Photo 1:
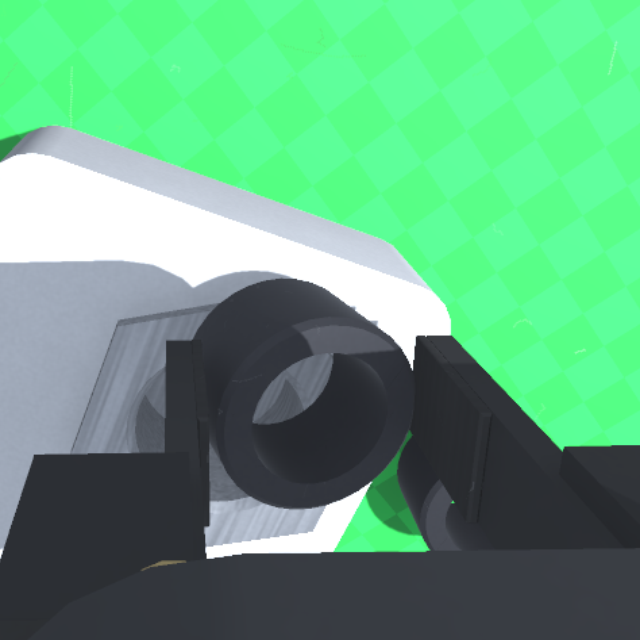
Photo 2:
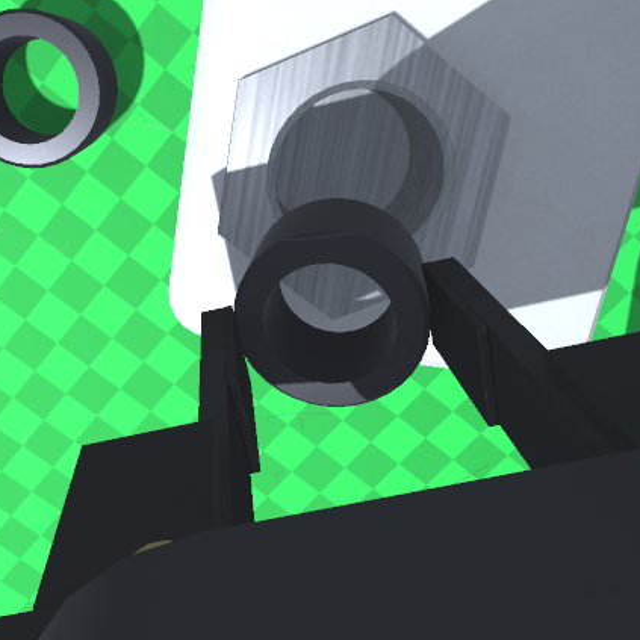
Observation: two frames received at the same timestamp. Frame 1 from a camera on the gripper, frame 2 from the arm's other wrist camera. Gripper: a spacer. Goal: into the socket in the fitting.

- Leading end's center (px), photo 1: (274, 367)
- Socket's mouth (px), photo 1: (220, 435)
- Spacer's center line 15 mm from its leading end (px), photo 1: (316, 415)
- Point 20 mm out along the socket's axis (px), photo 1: (230, 514)
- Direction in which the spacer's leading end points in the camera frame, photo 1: [-0.22, -0.35, 0.91]
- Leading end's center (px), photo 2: (336, 280)
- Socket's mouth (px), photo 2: (360, 177)
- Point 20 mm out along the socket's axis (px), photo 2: (389, 201)
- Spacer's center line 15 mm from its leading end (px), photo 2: (328, 321)
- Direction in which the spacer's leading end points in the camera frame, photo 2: [0.24, -0.36, 0.90]
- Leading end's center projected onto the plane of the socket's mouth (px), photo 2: (331, 270)
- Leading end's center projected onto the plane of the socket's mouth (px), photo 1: (269, 352)

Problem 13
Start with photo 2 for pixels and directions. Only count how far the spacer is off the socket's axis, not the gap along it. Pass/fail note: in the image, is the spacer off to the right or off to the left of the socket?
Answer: Off to the left

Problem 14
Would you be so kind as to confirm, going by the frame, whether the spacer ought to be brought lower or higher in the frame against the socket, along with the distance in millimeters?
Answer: Higher, 15.4 mm

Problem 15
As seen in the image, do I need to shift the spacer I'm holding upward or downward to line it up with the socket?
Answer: upward

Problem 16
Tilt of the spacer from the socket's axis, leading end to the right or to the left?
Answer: Right

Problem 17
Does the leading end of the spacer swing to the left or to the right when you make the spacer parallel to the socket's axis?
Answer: Left

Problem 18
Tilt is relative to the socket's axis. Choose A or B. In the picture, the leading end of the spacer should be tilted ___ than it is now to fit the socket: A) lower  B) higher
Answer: A

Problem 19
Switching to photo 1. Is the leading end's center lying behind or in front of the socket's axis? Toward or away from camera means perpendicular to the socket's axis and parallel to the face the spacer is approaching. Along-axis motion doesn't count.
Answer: In front

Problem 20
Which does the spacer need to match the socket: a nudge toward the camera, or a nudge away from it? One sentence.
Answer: It needs a nudge away from the camera.

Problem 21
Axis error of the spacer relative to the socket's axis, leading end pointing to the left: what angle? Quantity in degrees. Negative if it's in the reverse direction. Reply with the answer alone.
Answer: 13.5
